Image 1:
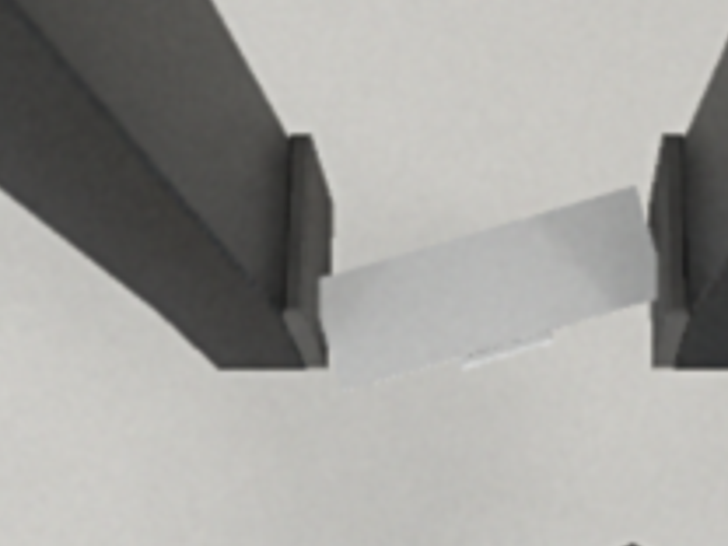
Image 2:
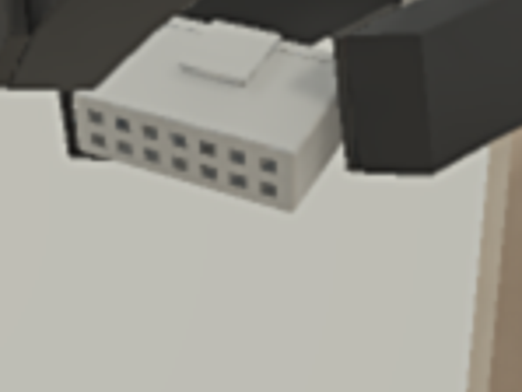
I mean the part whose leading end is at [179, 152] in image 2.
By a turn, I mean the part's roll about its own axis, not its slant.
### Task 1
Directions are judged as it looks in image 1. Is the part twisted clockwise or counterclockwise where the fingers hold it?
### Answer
counterclockwise

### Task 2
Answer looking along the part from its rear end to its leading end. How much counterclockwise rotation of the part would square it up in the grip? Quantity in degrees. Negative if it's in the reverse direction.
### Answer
-16

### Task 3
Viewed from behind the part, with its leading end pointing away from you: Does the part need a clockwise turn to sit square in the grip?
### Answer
yes

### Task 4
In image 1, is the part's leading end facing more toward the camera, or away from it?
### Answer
away
